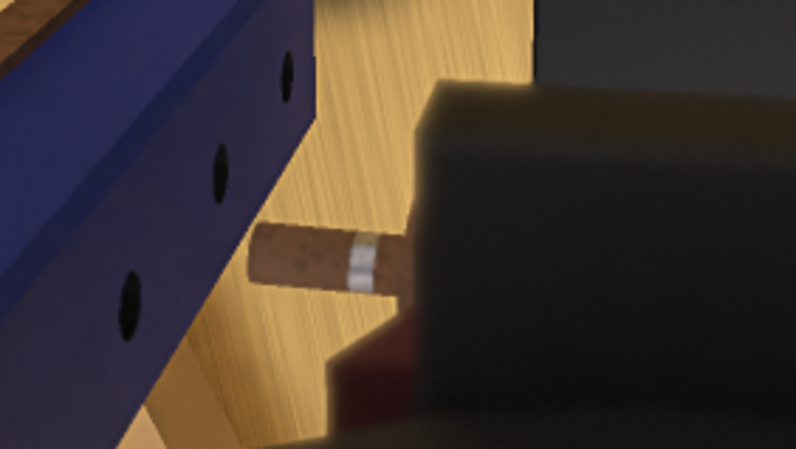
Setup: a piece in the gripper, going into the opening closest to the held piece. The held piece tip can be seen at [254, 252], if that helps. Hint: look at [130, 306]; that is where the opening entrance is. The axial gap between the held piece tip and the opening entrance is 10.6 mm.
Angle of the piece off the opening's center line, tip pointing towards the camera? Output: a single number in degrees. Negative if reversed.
1
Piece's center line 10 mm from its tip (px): [369, 263]
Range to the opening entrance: 17.1 cm
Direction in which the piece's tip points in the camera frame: [-0.99, -0.10, -0.04]
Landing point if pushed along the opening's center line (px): [131, 246]
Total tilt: 3°
